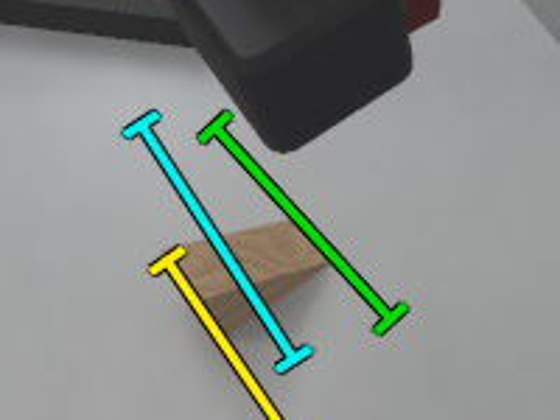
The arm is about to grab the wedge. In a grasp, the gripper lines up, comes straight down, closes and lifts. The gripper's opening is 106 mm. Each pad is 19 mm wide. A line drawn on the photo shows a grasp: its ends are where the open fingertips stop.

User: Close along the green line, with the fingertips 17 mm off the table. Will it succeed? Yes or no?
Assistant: No
